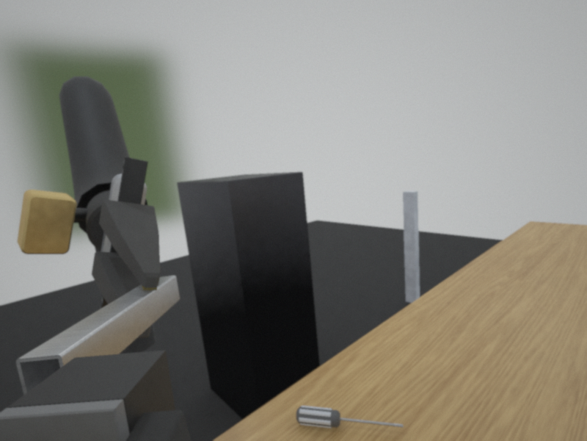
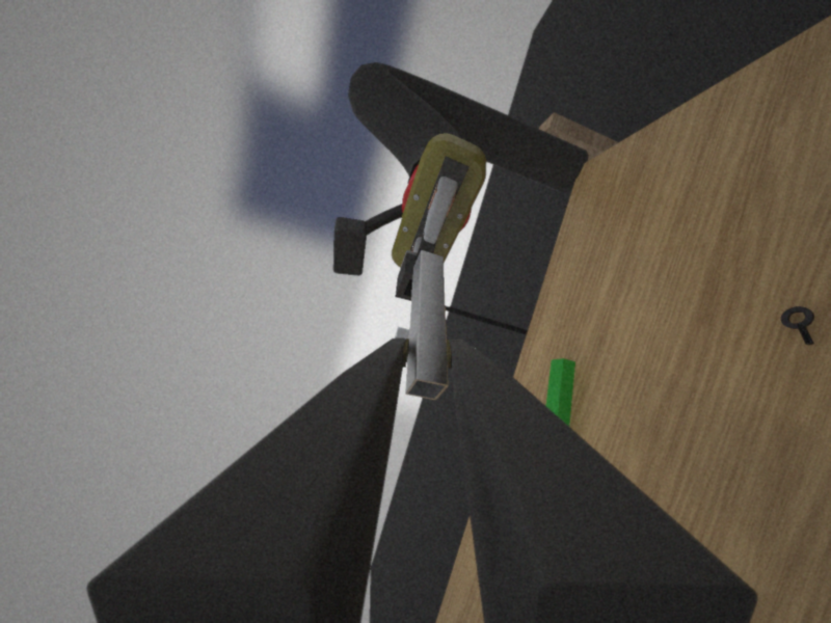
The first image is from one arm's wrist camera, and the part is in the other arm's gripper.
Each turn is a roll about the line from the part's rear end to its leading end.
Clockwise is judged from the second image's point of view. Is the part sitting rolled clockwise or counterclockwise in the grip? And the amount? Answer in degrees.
Clockwise, 20°
